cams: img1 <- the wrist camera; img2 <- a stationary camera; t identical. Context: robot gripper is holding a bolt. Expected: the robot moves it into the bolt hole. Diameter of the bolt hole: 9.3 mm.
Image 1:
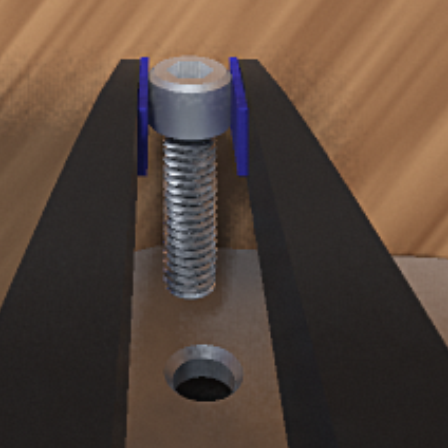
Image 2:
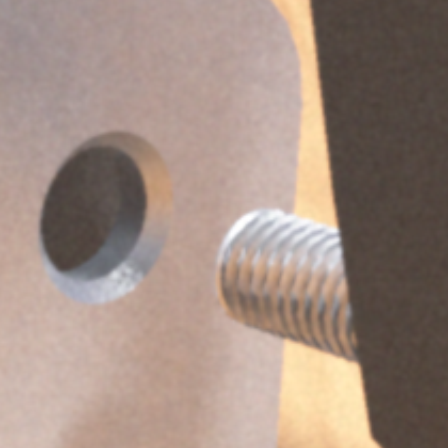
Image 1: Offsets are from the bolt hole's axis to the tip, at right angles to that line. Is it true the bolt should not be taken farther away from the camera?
Yes
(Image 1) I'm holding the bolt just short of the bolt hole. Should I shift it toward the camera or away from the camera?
I should shift it toward the camera.
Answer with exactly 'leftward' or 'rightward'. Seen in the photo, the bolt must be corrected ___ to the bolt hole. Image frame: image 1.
rightward
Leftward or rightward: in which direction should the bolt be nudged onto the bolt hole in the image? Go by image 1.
Rightward
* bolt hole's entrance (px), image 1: [203, 372]
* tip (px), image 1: [189, 283]
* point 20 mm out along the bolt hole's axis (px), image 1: [203, 236]
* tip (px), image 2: [255, 265]
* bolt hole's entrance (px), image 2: [106, 217]
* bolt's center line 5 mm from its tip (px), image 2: [307, 283]
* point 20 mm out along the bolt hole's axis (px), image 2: [310, 284]
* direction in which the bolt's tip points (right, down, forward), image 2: [-0.61, -0.20, 0.77]
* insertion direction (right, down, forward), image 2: [-0.61, -0.20, 0.77]
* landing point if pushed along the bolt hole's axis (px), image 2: [129, 224]
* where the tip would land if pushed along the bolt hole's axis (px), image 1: [189, 368]
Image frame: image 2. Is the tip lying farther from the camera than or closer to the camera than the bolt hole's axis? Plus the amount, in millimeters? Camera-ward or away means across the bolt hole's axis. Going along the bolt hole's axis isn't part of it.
farther, 2.2 mm
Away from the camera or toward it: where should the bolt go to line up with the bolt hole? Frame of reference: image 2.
Toward it
